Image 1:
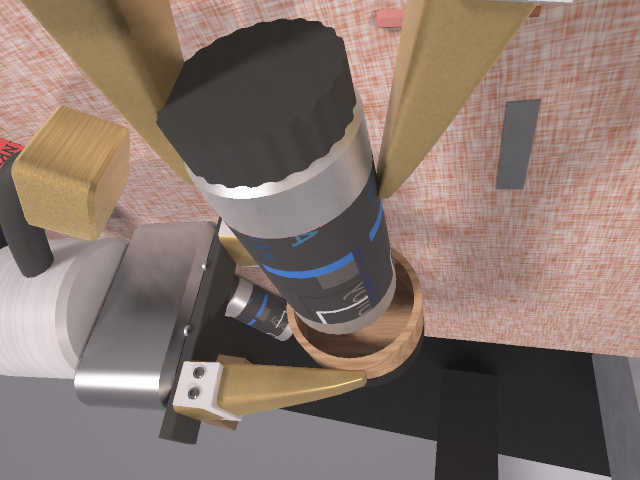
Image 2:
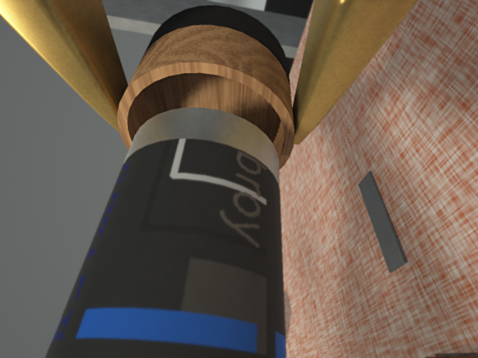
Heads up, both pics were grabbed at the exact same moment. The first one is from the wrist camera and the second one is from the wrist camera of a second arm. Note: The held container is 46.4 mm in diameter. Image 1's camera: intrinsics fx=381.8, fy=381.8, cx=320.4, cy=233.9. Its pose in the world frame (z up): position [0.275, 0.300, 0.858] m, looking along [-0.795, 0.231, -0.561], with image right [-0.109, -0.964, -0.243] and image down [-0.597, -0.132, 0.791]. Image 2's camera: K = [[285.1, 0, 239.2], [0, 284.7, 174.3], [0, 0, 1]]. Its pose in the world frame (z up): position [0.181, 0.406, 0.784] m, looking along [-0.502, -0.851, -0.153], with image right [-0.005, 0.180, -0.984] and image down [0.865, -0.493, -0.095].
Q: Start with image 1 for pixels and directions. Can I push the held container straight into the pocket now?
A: Yes. It's lined up and straight, so push it straight in.
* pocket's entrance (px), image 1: [351, 296]
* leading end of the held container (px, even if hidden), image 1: [342, 283]
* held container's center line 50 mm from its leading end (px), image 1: [311, 215]
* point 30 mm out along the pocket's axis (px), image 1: [337, 264]
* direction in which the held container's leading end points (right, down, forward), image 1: [0.25, 0.55, 0.80]
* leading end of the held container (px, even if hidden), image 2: [207, 160]
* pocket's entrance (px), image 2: [206, 142]
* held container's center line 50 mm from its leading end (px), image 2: [178, 332]
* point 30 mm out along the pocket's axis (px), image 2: [193, 215]
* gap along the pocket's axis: 10.3 mm
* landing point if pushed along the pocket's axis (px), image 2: [210, 137]
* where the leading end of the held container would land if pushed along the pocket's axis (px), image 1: [346, 293]
